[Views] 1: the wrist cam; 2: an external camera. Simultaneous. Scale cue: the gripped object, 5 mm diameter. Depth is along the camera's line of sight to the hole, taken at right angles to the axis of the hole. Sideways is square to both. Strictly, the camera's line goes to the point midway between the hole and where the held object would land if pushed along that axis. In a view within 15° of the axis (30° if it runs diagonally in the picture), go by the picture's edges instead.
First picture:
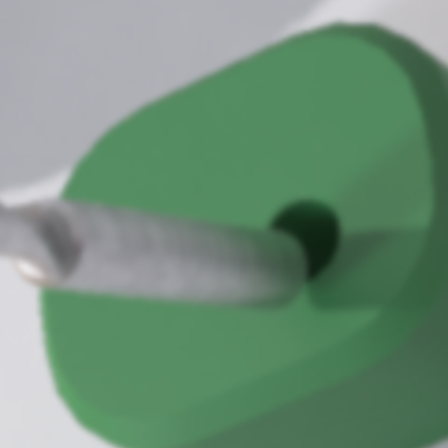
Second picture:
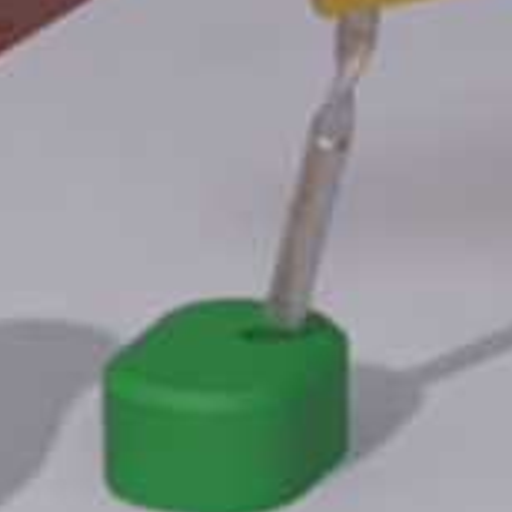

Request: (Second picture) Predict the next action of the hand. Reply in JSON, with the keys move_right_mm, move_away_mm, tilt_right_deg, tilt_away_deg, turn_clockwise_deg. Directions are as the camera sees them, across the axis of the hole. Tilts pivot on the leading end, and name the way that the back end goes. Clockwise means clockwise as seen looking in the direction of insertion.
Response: {"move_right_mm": -2.0, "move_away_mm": 1.9, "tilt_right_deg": -13, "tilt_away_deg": 7, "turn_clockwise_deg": 0}
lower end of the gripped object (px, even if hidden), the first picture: (275, 271)
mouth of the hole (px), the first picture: (301, 240)
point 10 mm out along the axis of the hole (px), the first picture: (213, 188)
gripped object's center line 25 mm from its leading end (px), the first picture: (48, 242)
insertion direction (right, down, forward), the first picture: [0.50, 0.36, 0.79]
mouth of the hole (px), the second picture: (265, 333)
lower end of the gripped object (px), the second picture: (282, 322)
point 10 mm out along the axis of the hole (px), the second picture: (264, 256)
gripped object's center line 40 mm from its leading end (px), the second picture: (358, 25)
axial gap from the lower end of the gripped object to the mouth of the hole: 2 mm
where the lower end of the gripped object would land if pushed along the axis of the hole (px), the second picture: (282, 339)
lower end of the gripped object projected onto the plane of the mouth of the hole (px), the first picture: (295, 282)
